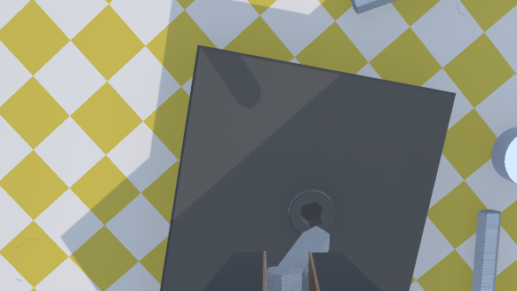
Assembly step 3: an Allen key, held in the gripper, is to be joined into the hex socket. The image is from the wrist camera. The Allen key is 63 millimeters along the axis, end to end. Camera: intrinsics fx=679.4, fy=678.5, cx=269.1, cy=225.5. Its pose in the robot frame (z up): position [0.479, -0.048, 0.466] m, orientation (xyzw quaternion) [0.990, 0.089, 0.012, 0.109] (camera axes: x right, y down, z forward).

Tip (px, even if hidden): [316, 240]
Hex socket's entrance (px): [312, 214]
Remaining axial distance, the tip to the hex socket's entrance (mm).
Can't tell exactly when looking along the axis: roughly 25 to 51 mm. A look from the side would settle it.
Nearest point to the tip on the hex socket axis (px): [320, 240]
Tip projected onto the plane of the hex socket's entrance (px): [308, 215]
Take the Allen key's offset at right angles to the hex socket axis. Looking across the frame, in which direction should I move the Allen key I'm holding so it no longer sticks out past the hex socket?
To the right.
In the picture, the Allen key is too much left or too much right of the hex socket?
Too much left
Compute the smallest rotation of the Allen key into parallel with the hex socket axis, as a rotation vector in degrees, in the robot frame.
[0, 11, 0]
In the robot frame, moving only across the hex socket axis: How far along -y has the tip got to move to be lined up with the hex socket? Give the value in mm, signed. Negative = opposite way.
-0.3
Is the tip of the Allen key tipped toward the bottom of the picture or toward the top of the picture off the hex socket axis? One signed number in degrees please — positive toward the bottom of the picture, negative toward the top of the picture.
2
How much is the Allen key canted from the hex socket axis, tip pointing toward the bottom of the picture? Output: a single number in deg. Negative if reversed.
2
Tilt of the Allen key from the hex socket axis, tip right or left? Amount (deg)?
Right, 11°
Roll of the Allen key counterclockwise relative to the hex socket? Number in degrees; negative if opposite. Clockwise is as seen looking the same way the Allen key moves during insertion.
10
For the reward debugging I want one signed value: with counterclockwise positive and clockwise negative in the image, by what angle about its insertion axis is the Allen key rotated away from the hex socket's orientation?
10°
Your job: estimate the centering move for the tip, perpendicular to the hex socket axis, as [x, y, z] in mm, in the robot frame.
[1.4, 0.3, 0.0]
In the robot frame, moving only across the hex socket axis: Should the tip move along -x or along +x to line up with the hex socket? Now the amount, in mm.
+x, 1.4 mm
